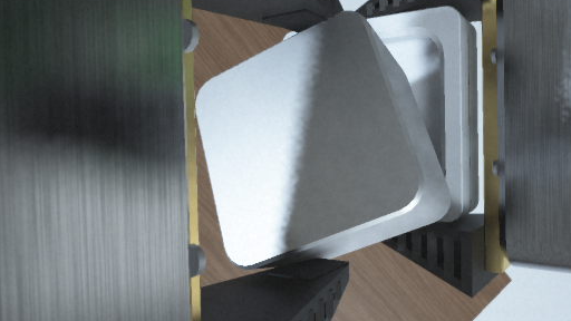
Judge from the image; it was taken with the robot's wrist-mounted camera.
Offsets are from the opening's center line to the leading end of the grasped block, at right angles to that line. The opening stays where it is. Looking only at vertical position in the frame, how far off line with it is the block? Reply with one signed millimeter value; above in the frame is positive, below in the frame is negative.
-14.7 mm
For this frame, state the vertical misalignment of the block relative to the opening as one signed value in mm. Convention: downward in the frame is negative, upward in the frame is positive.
-14.7 mm
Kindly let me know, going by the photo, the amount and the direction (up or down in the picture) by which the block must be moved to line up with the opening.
Up, 14.7 mm
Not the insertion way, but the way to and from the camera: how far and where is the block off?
5.0 mm too close to the camera
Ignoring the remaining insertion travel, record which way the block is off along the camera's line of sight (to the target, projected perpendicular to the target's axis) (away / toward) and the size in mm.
Toward, 5.0 mm
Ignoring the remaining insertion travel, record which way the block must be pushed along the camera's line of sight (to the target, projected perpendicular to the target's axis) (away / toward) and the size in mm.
Away, 5.0 mm
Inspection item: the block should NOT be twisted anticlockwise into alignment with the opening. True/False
True
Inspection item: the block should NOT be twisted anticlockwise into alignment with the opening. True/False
True
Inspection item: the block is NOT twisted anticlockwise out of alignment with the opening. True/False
False
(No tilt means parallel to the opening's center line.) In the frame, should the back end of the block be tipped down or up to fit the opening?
down
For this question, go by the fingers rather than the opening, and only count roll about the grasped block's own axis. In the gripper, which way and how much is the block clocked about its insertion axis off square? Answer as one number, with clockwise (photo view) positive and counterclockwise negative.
-22°
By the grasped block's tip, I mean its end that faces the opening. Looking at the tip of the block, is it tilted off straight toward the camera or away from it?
Away
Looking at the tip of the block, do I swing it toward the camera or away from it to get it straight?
Toward
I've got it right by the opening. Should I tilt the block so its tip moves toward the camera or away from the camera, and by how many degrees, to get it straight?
Tip toward the camera, 6°
